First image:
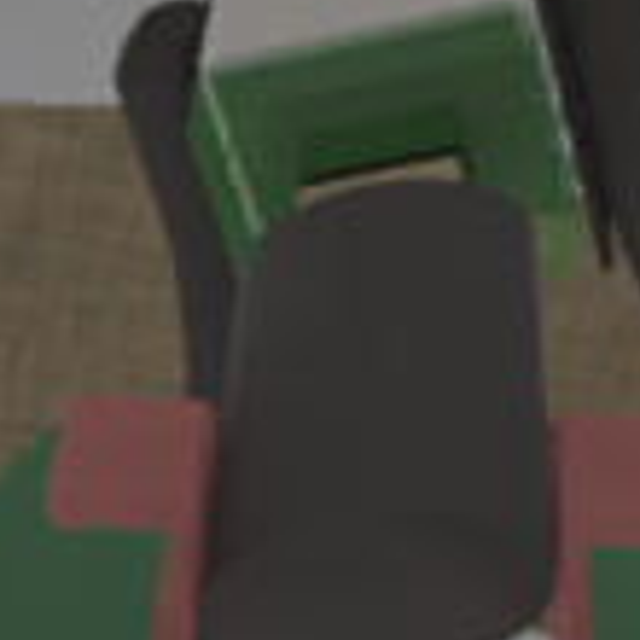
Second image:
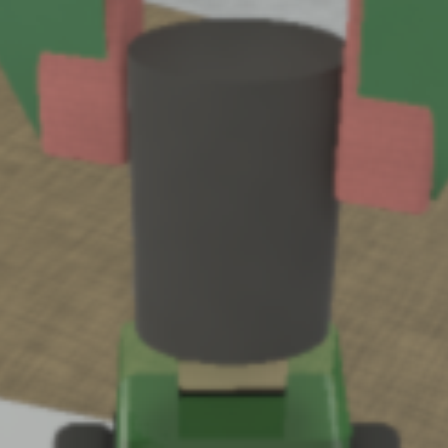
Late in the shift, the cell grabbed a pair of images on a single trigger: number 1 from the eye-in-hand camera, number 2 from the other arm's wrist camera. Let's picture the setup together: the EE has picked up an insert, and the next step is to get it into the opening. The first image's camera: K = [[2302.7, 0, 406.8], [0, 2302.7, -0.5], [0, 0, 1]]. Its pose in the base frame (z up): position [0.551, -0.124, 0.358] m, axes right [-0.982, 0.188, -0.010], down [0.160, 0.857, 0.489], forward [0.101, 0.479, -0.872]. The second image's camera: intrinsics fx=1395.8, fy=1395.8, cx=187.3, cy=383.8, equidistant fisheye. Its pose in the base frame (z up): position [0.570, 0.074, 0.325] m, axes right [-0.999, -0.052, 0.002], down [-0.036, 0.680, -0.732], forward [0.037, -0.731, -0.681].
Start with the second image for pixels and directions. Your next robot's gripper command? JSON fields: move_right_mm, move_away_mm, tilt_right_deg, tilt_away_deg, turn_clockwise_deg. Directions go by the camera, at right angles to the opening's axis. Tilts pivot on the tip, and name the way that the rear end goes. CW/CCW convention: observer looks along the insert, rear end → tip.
{"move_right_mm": 0.0, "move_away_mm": 0.0, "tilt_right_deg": 0, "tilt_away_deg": 0, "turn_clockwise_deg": 0}
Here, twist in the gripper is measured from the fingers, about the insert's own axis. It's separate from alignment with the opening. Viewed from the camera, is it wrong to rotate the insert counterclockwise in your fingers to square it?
Yes
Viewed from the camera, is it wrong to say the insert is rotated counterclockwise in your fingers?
No
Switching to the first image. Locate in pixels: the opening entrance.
(389, 198)
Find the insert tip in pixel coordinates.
(389, 206)
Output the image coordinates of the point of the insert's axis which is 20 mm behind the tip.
(382, 387)
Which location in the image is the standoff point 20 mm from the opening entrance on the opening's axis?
(382, 378)
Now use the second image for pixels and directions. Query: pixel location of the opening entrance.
(231, 377)
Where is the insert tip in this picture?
(231, 370)
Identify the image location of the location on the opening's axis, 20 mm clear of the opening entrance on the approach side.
(235, 225)
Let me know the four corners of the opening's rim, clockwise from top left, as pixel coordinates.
(177, 358), (282, 358), (286, 397), (177, 397)
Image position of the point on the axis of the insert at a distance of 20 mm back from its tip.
(235, 216)
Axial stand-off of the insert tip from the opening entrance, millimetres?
1.0 mm
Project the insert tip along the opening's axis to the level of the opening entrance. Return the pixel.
(231, 377)
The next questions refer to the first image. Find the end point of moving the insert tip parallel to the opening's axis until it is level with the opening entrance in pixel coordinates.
(389, 198)
